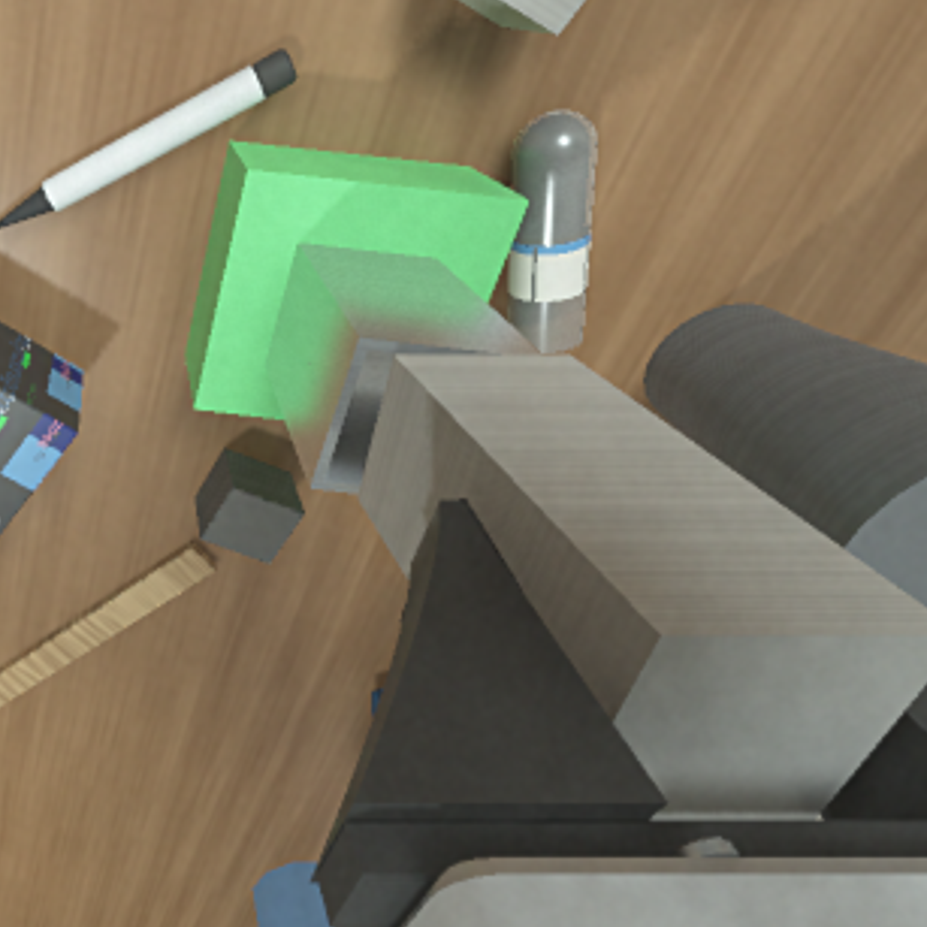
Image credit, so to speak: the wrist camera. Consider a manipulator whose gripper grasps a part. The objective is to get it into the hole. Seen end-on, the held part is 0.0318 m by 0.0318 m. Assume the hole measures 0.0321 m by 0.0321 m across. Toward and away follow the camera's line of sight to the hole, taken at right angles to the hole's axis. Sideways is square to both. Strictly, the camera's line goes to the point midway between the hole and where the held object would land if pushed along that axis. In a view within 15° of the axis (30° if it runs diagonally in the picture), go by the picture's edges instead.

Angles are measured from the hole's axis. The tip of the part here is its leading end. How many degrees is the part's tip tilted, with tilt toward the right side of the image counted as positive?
-4.4°
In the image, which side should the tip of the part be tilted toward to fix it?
Right
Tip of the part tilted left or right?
Left
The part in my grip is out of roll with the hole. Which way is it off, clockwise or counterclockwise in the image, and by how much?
Counterclockwise, by 4.9°.
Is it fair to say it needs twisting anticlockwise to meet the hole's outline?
No
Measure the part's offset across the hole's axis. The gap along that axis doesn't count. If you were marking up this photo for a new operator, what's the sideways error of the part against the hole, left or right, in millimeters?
Right, 5.2 mm
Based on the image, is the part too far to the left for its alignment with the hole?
No
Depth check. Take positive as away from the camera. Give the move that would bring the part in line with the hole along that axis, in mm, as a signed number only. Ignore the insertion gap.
+4.6
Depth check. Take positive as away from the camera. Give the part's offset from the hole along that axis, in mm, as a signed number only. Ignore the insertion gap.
-4.6
